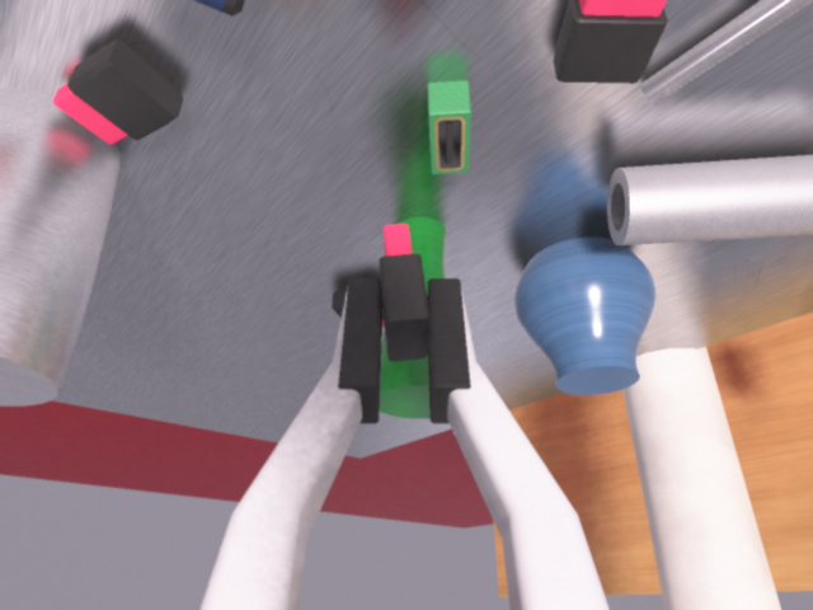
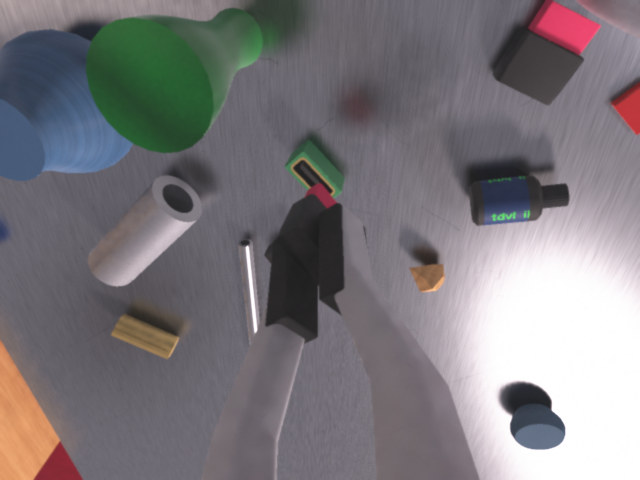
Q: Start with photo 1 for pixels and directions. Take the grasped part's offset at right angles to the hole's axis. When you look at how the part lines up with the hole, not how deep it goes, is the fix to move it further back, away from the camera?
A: Yes
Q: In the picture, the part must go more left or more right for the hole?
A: More right
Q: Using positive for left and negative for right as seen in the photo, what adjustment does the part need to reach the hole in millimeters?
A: -18.4 mm
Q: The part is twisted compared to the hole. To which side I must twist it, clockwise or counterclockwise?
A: Counterclockwise
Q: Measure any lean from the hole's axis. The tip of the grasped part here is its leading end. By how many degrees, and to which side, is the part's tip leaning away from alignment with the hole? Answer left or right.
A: 6 degrees, left
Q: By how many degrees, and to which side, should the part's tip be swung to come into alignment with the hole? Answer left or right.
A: 6 degrees, right
